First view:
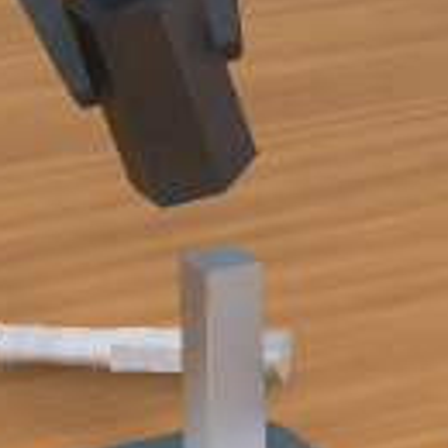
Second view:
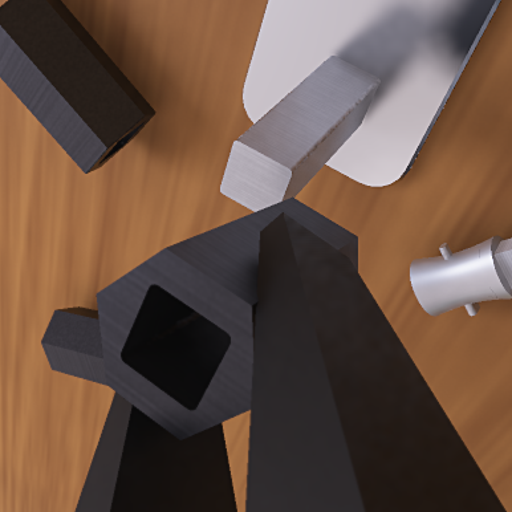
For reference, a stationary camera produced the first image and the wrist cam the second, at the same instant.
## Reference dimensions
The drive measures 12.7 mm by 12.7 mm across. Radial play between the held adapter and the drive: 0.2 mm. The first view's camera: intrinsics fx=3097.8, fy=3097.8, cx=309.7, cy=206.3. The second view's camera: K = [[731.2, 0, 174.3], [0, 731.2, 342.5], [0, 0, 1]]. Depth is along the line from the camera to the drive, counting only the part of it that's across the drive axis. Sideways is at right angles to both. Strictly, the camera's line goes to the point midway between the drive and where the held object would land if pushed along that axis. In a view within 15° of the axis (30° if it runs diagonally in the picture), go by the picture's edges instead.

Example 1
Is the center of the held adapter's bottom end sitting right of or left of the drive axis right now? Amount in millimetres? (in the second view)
16.7 mm right

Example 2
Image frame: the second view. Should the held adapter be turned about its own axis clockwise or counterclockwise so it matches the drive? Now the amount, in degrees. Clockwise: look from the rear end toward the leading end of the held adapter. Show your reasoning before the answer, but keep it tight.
Across its leading end, its midline runs from [238, 235] to [354, 309]
Matched to the drive, that would run from [238, 236] to [354, 309]
So it's rolled about 0°
So: 0°

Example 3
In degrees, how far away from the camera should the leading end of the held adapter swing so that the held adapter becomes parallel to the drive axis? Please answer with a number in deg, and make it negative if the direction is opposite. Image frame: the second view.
-18
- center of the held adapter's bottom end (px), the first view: [195, 171]
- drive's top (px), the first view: [219, 257]
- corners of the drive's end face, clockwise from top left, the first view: [176, 253], [233, 242], [263, 261], [205, 272]
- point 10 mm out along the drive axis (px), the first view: [218, 209]
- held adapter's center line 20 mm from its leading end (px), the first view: [164, 88]
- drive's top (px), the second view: [254, 181]
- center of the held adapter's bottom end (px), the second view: [295, 271]
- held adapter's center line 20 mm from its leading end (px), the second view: [248, 301]
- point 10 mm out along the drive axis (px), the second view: [228, 207]
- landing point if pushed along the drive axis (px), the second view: [324, 236]
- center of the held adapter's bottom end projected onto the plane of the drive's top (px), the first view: [196, 231]

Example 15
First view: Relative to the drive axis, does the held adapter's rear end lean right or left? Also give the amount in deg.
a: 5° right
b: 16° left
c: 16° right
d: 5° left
b

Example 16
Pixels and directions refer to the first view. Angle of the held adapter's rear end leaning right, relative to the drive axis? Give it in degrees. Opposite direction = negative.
-16
